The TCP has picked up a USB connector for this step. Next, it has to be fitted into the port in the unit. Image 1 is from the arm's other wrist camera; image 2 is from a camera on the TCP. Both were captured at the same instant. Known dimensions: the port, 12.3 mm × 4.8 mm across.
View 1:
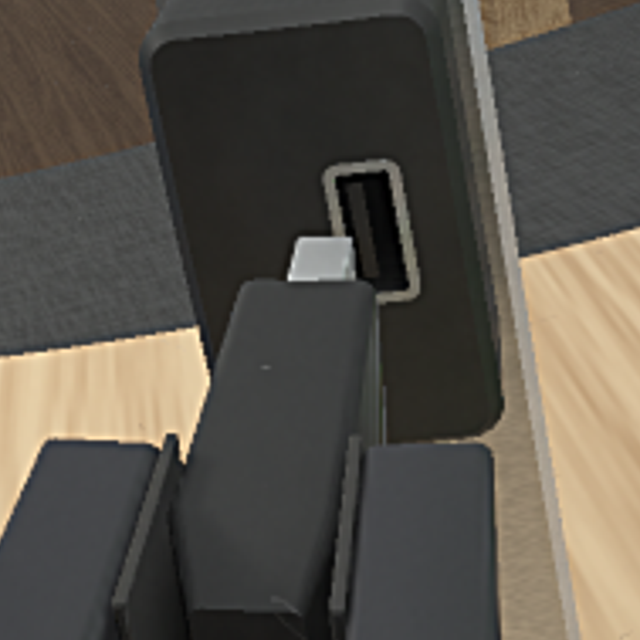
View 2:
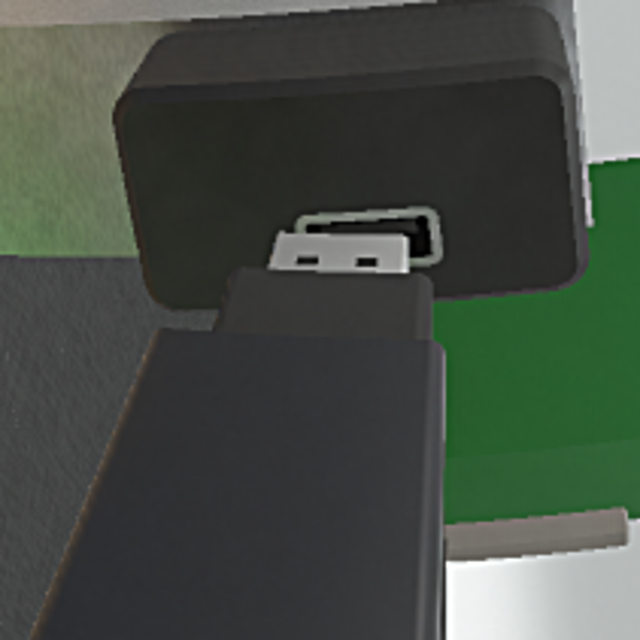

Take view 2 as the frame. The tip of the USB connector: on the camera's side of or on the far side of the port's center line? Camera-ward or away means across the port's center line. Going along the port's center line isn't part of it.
camera's side
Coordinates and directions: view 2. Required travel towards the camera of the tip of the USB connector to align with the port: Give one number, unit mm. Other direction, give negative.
-2.9
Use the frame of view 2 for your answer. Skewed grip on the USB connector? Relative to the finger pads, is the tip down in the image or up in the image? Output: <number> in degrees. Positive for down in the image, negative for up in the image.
1
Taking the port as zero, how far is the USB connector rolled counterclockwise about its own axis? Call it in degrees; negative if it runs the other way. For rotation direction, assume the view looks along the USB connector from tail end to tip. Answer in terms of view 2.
-6
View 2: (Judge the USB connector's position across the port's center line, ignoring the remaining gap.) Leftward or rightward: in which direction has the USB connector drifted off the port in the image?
Leftward
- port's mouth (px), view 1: [372, 233]
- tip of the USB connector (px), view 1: [330, 298]
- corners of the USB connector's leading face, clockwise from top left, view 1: [297, 236], [352, 236], [362, 358], [308, 358]
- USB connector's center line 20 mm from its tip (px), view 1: [304, 426]
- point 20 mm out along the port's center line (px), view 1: [359, 345]
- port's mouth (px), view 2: [369, 240]
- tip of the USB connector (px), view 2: [342, 254]
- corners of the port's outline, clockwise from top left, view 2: [304, 223], [428, 215], [433, 256], [311, 264]
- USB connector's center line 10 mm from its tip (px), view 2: [333, 306]
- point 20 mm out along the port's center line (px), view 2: [355, 345]
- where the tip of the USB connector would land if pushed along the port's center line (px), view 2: [349, 212]
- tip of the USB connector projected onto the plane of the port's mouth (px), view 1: [337, 252]
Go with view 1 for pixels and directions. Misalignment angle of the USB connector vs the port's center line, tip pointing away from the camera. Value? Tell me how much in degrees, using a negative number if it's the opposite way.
0
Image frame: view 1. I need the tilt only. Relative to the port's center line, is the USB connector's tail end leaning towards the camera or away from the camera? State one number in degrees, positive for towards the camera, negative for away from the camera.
0
